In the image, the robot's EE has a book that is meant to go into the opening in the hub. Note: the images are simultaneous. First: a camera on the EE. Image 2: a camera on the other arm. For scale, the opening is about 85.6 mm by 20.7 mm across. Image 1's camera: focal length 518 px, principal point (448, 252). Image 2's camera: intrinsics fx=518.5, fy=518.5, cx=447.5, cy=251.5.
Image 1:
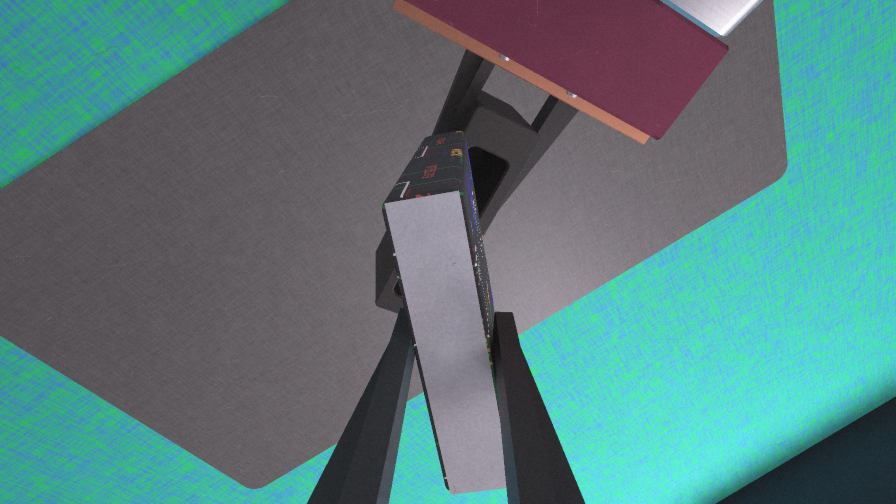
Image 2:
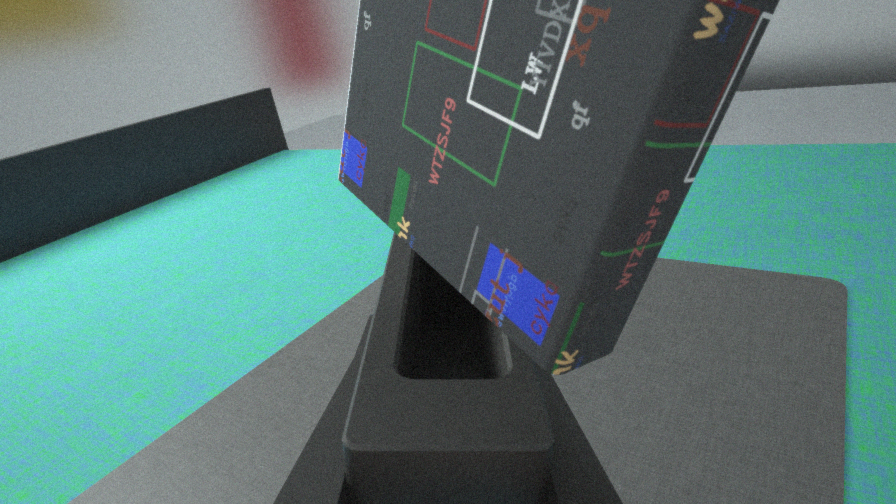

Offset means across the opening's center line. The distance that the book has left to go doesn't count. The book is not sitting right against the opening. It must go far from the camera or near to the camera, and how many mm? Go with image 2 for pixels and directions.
Far from the camera, by 9.0 mm.
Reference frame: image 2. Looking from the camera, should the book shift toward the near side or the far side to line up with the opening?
Far side
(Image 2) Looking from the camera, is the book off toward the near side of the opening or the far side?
Near side
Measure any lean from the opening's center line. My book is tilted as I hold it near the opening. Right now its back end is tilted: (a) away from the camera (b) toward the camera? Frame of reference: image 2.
b
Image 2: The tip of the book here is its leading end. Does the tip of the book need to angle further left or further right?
Further right
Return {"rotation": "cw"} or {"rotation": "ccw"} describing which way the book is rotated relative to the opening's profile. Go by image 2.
{"rotation": "ccw"}
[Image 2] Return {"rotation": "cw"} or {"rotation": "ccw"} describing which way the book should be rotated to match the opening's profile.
{"rotation": "cw"}
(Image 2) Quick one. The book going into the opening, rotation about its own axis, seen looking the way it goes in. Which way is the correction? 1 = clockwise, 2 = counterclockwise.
1
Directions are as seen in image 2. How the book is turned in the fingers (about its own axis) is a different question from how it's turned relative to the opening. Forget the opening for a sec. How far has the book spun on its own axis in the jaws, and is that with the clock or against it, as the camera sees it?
12 degrees against the clock
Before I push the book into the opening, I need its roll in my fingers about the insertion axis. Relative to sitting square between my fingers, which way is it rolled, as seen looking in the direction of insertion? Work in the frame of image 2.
Counterclockwise
